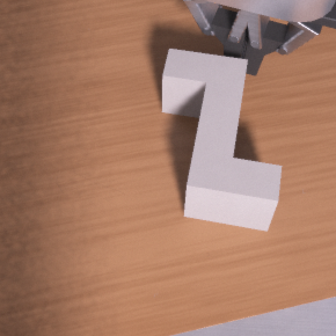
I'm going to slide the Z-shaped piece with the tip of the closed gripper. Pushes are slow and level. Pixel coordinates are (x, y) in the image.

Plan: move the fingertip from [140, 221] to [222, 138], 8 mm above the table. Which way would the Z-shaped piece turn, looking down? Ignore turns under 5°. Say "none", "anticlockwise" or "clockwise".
anticlockwise
